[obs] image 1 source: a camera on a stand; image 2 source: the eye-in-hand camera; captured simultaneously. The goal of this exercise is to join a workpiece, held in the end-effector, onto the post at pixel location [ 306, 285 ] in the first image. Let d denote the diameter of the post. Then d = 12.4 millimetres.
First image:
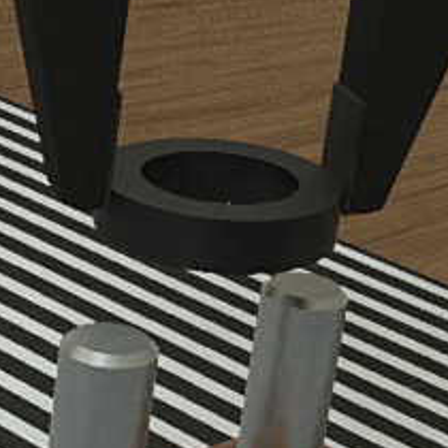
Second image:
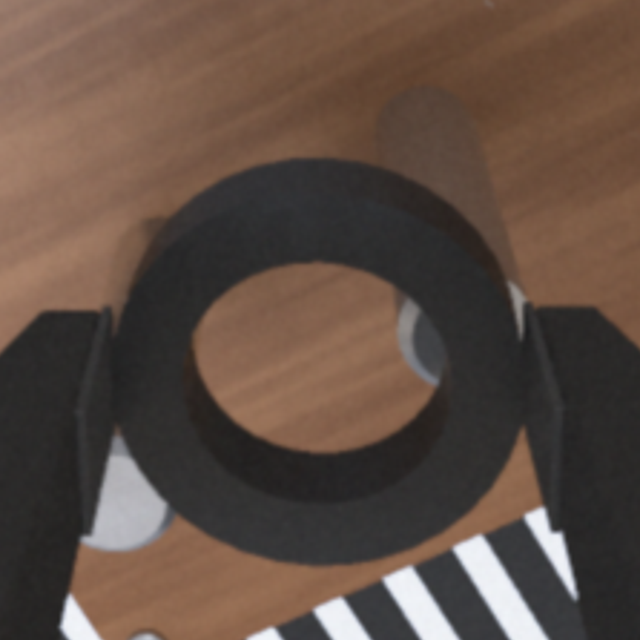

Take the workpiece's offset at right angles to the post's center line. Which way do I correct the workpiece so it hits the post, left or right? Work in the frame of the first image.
right
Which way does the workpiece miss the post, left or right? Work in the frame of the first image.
left
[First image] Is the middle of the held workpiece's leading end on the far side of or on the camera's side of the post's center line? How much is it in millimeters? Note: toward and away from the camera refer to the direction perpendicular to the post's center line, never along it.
camera's side, 2 mm
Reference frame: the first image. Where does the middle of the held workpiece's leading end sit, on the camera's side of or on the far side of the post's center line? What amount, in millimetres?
camera's side, 2 mm
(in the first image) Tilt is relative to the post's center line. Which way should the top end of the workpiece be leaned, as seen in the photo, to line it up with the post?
Right
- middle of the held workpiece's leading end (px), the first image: (215, 228)
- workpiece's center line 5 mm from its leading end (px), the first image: (218, 194)
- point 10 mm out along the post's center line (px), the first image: (317, 219)
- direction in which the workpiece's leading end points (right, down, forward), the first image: [-0.12, 0.94, 0.32]
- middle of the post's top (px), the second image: (467, 337)
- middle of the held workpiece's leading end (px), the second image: (319, 339)
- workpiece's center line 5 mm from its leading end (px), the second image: (317, 369)
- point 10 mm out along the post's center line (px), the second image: (479, 395)
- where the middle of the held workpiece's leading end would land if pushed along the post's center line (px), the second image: (318, 301)
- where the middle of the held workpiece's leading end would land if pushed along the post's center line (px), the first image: (208, 275)
